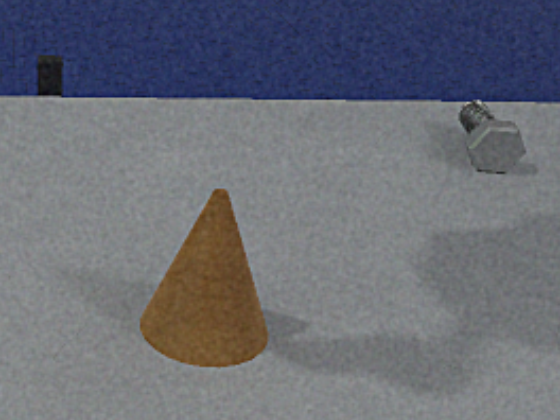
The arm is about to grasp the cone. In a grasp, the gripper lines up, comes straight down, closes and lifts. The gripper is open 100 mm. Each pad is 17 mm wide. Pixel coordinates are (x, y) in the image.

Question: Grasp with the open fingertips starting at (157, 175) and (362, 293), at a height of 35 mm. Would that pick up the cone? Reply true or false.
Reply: false
